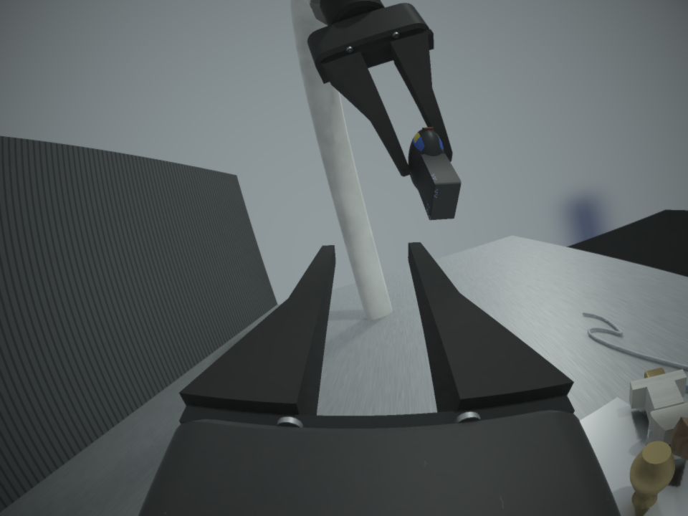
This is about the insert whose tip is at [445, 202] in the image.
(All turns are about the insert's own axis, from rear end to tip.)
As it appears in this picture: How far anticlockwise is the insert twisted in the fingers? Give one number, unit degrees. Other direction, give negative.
-16
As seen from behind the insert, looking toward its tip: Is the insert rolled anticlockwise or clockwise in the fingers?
Anticlockwise
